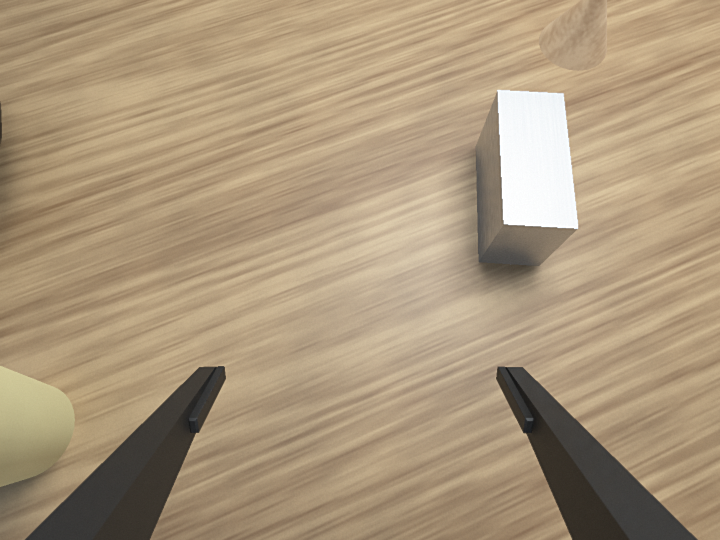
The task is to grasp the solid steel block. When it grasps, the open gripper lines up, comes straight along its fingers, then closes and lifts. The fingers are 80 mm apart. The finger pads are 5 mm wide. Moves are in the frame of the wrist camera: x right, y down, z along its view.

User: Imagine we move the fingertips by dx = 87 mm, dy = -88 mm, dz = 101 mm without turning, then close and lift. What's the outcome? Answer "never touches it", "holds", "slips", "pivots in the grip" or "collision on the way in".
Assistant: holds
